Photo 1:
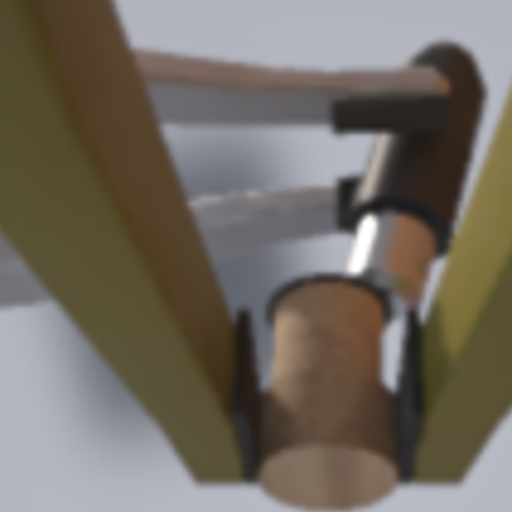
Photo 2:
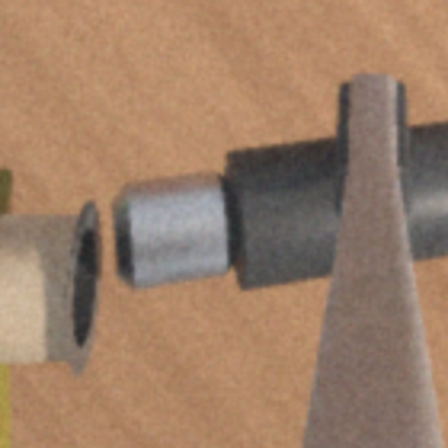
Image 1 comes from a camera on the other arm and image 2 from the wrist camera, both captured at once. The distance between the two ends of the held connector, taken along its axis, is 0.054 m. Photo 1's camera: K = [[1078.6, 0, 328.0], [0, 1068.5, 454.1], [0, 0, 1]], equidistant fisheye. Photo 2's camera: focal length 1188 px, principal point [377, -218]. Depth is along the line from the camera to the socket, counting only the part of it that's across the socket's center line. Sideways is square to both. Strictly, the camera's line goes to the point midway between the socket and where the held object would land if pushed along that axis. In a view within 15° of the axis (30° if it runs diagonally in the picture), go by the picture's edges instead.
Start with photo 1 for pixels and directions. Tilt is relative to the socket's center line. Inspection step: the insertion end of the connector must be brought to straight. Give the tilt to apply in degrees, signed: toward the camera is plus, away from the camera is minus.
2.0°
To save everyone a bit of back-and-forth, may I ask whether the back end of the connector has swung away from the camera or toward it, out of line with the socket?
Toward
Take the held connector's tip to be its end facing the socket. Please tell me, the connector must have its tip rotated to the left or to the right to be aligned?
To the right.
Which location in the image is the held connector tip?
[379, 304]
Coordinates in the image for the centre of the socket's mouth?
[329, 313]
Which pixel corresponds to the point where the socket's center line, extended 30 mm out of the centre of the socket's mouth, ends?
[330, 165]
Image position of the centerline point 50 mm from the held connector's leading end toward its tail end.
[444, 77]
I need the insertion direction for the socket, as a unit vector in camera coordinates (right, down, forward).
[-0.01, 0.86, -0.50]
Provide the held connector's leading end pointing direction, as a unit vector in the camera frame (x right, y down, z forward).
[-0.25, 0.86, -0.45]
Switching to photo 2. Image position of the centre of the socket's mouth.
[85, 285]
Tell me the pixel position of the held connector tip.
[113, 238]
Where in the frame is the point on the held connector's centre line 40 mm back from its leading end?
[443, 187]
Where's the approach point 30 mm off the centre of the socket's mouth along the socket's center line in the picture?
[358, 280]
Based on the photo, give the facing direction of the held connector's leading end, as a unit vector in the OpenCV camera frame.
[-0.96, 0.05, -0.27]
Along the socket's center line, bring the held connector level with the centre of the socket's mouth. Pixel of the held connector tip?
[97, 238]
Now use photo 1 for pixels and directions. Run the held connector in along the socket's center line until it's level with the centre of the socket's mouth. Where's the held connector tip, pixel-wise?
[379, 315]
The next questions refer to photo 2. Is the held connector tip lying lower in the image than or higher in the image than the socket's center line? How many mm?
Higher, 4.9 mm
